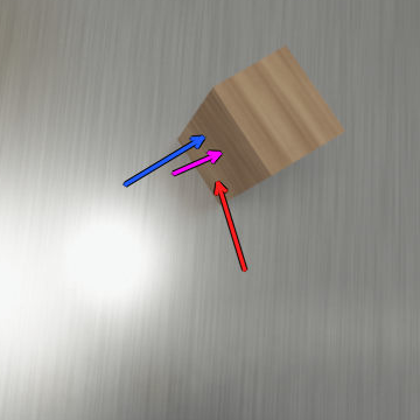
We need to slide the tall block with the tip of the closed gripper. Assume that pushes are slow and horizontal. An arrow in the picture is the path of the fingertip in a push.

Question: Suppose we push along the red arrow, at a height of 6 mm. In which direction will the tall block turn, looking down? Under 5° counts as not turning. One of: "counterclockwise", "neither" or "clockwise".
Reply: clockwise

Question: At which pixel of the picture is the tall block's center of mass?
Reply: (248, 135)
